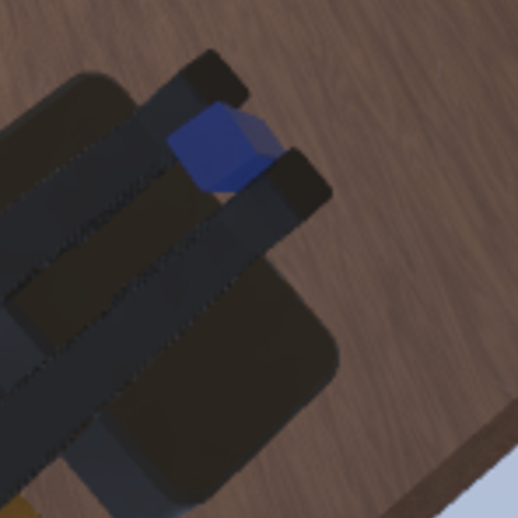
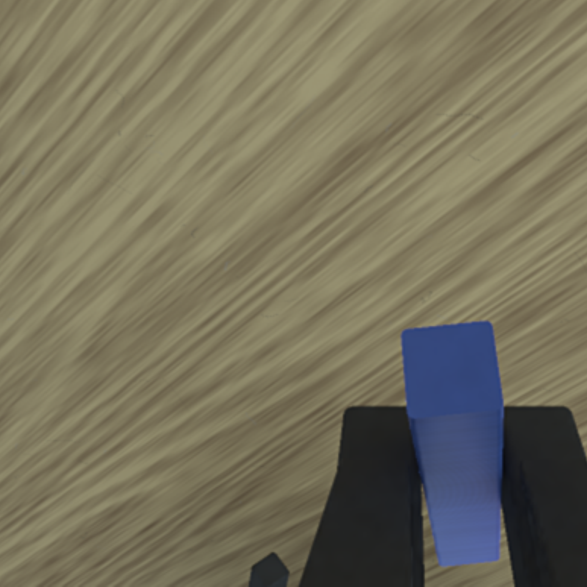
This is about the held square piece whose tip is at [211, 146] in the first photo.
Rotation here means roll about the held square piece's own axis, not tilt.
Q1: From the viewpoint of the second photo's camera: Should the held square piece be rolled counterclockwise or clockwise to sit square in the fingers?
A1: clockwise
